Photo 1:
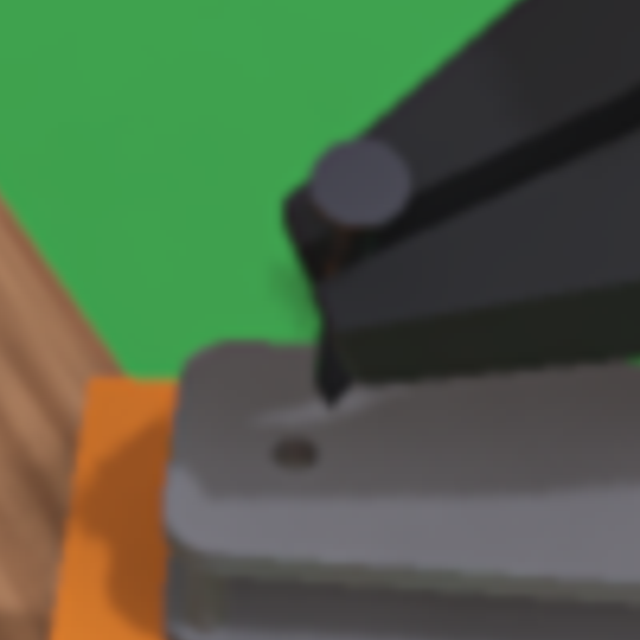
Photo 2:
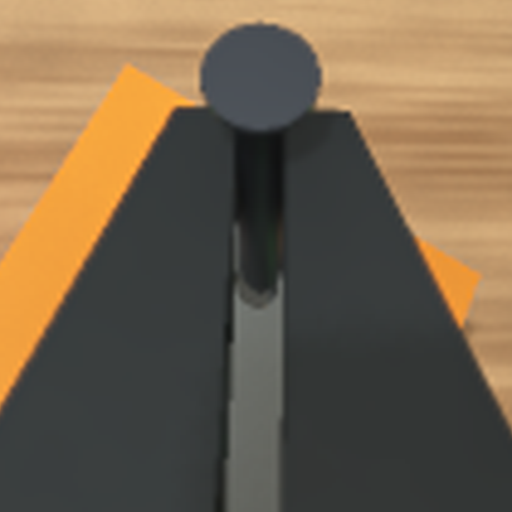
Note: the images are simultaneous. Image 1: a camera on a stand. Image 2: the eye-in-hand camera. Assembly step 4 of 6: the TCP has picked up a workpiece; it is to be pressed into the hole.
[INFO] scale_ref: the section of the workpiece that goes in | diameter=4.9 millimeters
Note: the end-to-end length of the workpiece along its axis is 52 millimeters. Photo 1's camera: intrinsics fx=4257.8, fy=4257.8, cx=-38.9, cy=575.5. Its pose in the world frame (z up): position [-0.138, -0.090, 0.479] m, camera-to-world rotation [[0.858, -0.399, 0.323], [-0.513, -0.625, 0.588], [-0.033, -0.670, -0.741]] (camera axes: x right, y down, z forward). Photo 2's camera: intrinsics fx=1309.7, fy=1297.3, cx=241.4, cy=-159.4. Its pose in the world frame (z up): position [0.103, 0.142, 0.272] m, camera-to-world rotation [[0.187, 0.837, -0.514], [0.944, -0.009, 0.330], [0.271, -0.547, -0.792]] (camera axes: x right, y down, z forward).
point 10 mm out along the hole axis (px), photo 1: (297, 395)
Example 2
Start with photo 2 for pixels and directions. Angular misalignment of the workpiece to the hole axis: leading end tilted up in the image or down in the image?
down
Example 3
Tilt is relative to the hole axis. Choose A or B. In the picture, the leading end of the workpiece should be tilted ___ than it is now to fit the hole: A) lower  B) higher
B
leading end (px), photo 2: (260, 292)
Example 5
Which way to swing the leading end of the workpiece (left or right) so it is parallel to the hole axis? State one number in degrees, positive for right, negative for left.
-16
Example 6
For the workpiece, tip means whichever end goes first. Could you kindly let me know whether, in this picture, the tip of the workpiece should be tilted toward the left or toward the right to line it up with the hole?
The tip should be tilted toward the left.
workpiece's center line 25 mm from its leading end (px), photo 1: (343, 304)
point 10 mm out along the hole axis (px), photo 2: (279, 262)
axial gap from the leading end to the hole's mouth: 8.8 mm
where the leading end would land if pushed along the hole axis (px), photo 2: (240, 311)
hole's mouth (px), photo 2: (256, 285)
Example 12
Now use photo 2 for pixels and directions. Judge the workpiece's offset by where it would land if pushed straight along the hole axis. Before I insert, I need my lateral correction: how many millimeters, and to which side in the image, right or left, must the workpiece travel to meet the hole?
2.1 mm, right
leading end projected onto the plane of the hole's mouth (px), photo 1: (327, 458)
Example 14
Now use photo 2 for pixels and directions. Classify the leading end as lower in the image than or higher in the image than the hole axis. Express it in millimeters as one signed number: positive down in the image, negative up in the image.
+3.3
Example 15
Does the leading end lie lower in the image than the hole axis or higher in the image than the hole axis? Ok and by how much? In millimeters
3.3 mm lower
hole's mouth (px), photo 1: (295, 454)
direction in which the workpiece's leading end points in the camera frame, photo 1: [0.02, 0.42, 0.91]
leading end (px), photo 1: (329, 406)
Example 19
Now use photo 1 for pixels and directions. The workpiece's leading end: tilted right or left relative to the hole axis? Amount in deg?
2° left
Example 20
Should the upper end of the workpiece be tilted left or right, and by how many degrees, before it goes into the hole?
Left, 2 degrees
